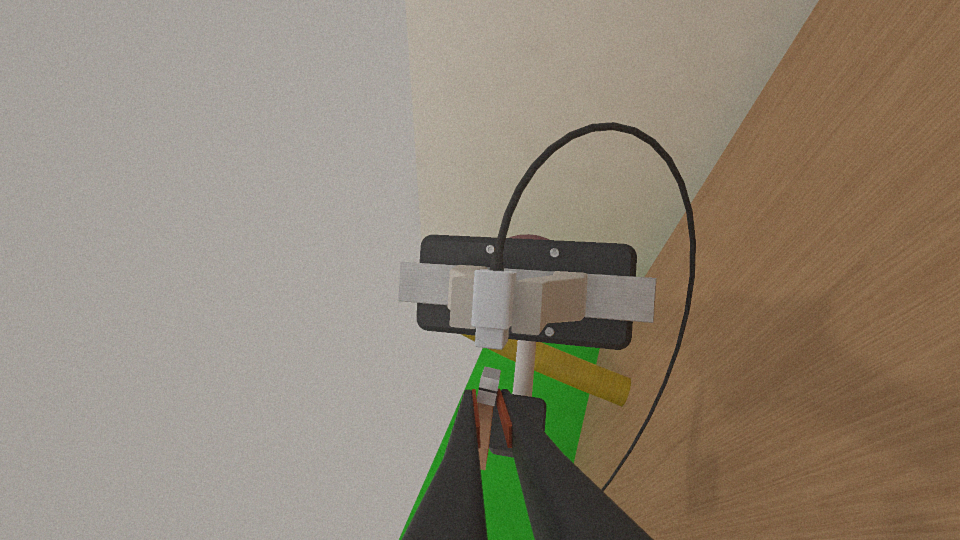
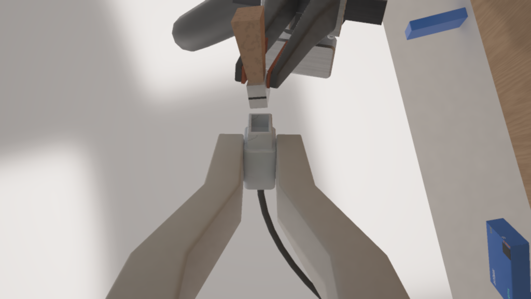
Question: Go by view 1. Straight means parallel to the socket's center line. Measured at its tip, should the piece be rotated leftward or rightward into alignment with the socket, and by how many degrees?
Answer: Leftward, 8°

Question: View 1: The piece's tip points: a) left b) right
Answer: b

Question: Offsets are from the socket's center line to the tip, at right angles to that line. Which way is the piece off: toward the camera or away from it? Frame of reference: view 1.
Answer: Away from the camera, 1.5 mm.

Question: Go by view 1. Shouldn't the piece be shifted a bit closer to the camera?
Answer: Yes

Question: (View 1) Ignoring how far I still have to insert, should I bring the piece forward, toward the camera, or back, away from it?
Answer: I should bring it forward.
